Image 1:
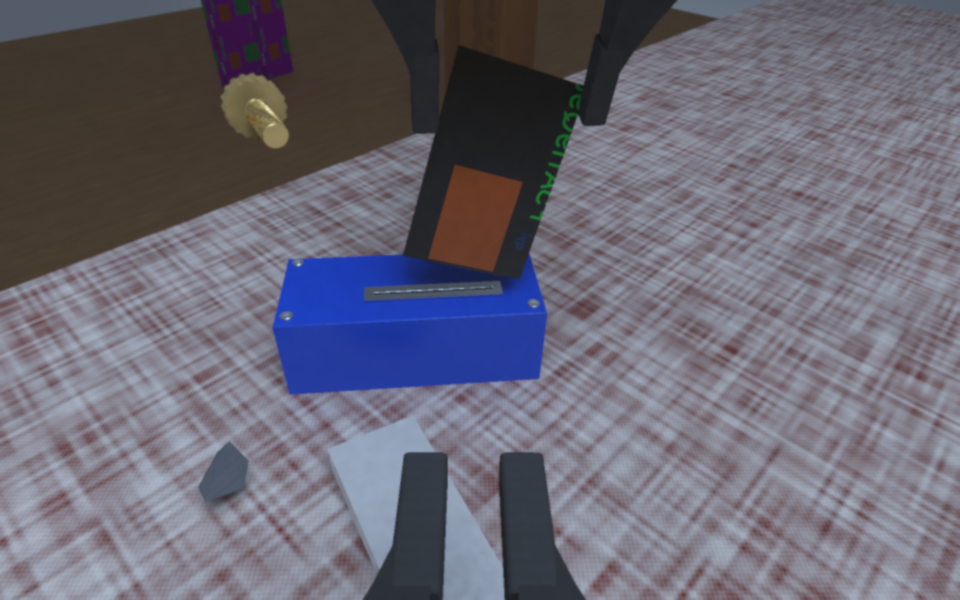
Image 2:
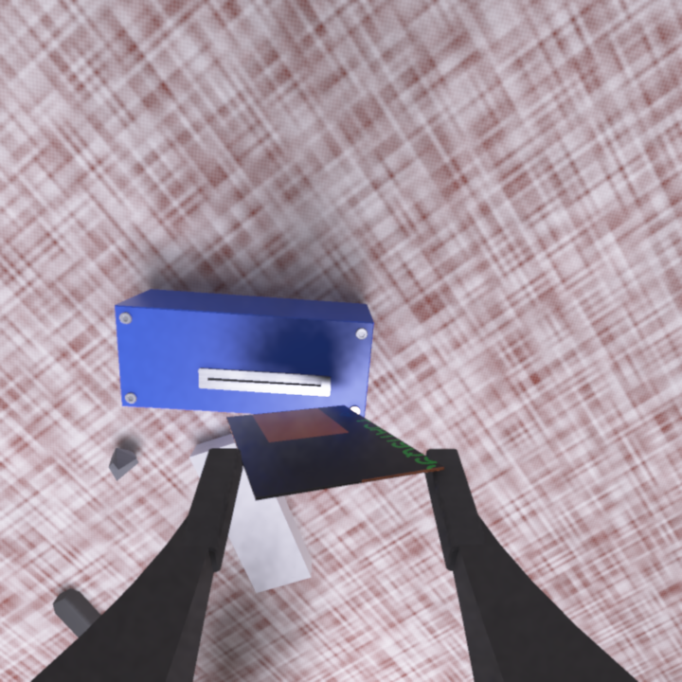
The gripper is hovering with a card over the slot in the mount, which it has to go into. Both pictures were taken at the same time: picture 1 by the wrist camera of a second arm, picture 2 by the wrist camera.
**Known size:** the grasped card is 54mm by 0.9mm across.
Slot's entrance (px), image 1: [433, 290]
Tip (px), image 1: [462, 268]
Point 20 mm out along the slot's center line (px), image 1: [432, 254]
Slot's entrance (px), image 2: [264, 382]
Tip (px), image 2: [287, 411]
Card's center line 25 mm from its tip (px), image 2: [301, 425]
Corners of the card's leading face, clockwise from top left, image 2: [229, 416], [341, 405], [341, 406], [229, 418]
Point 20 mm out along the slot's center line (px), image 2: [258, 399]
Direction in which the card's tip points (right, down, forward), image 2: [-0.33, -0.07, 0.94]
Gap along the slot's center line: 17 mm
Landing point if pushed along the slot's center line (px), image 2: [291, 396]
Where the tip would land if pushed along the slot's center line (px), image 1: [462, 298]

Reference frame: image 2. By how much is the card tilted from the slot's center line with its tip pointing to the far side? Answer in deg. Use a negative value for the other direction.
17.0

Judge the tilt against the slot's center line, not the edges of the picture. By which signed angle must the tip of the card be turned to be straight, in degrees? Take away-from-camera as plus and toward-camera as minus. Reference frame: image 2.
-17.0°

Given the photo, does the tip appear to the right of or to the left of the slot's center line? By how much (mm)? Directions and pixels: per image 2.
14 mm right

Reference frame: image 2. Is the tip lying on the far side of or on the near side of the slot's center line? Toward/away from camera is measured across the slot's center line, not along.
Far side

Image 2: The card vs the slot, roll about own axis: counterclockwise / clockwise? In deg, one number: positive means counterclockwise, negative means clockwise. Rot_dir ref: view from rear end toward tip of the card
3.4

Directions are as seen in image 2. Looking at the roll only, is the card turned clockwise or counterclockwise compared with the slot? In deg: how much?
3.4 degrees counterclockwise

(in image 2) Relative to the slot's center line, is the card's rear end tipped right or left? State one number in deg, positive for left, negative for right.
-13.6

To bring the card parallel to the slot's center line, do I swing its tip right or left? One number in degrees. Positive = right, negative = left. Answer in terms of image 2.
13.6
